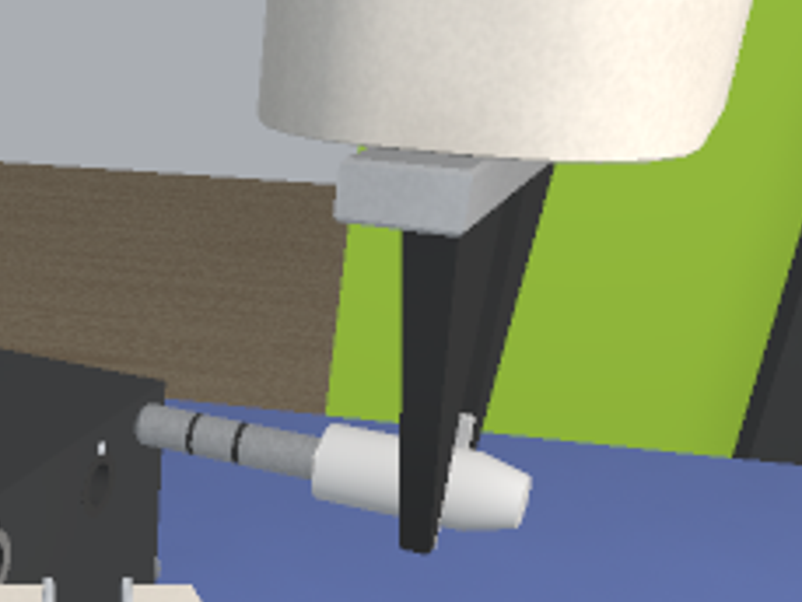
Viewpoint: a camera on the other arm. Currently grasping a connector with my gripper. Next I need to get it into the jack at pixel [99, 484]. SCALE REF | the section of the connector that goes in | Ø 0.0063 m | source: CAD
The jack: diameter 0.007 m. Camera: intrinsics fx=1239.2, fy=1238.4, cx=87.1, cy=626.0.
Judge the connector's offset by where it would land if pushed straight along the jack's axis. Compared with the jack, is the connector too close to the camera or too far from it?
Too close

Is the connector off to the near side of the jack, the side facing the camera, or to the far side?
near

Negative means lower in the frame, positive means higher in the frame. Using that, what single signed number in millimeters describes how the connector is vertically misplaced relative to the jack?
+11.0 mm

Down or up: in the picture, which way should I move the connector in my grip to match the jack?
down

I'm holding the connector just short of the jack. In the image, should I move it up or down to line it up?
down
